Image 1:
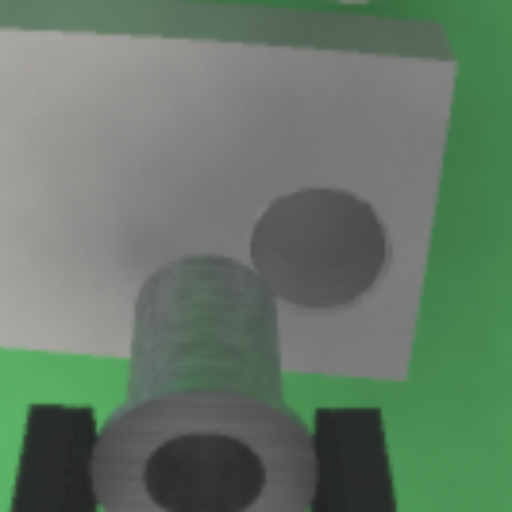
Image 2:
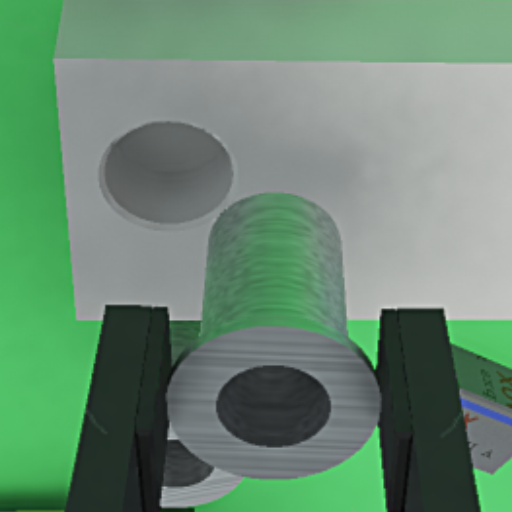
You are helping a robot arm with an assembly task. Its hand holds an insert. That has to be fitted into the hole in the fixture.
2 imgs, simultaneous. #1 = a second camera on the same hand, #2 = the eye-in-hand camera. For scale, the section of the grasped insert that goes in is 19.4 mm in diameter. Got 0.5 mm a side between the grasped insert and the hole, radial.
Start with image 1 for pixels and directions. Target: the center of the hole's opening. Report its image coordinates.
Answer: [318, 252]

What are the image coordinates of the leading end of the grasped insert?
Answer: [205, 314]

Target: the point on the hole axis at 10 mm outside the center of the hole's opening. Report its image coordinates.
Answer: [319, 286]

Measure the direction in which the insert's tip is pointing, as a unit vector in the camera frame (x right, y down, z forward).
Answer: [0.02, -0.58, 0.81]

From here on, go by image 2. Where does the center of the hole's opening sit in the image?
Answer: [168, 178]

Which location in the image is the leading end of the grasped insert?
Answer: [274, 247]

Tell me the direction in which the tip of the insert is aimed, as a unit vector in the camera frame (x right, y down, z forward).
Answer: [0.02, -0.58, 0.81]

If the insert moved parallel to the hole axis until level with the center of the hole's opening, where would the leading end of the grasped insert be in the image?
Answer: [267, 171]

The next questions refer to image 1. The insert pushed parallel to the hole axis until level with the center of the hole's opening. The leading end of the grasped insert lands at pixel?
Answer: [213, 252]

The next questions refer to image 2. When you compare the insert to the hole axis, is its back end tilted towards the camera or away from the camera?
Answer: Towards

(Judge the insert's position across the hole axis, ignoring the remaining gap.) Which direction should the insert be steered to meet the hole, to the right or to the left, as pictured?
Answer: It should be steered to the left.

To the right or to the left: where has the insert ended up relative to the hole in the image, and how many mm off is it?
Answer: To the right, 15.6 mm

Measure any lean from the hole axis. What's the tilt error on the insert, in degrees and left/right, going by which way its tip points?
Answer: 4° right

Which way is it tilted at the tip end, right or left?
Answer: right

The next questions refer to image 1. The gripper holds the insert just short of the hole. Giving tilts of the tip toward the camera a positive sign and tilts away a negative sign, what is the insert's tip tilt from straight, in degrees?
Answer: +4°
